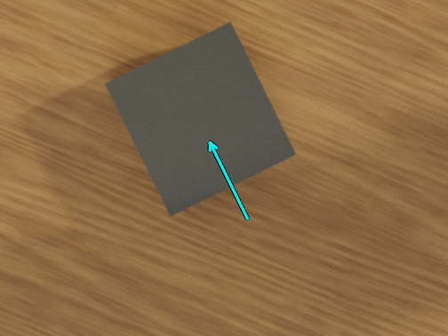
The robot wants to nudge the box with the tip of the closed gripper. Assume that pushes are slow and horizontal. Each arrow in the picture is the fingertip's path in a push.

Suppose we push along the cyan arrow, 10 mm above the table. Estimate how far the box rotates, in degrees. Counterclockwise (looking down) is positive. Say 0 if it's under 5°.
0
